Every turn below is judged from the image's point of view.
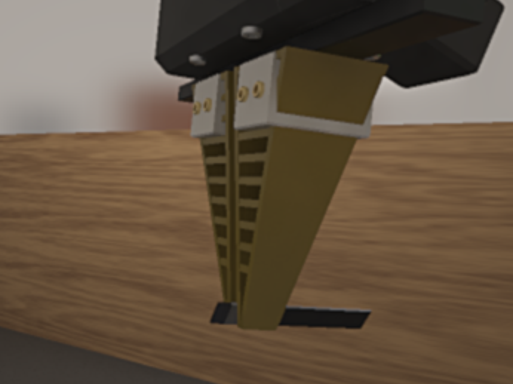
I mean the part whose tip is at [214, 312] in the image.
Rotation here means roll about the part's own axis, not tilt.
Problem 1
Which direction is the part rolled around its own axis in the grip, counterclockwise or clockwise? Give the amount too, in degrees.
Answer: clockwise, 31.6°
